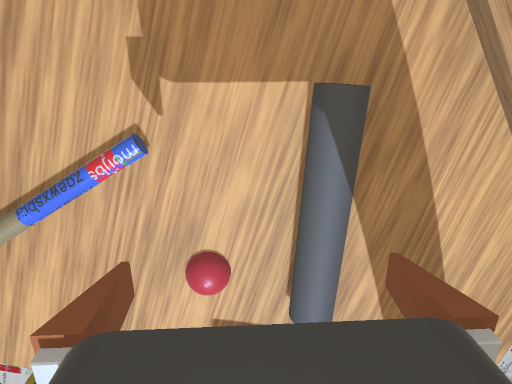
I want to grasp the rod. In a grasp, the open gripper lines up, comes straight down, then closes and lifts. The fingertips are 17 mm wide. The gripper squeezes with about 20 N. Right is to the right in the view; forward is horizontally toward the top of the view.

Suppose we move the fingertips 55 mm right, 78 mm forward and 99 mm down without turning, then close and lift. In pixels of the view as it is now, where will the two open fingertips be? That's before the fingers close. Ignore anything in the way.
(252, 78) and (423, 77)

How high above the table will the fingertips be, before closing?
12 mm

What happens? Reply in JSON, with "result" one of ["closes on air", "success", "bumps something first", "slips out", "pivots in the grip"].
{"result": "success"}

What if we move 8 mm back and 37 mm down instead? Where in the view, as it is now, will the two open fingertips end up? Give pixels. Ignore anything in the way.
(154, 251) and (356, 244)

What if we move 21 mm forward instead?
(125, 234) and (393, 226)

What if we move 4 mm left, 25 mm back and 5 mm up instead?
(127, 333) and (375, 322)

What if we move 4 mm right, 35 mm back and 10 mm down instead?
(155, 327) and (376, 317)

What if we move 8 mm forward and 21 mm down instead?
(143, 239) and (371, 232)

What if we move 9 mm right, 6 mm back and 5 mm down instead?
(158, 282) and (401, 273)

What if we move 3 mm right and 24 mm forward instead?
(131, 226) and (402, 218)
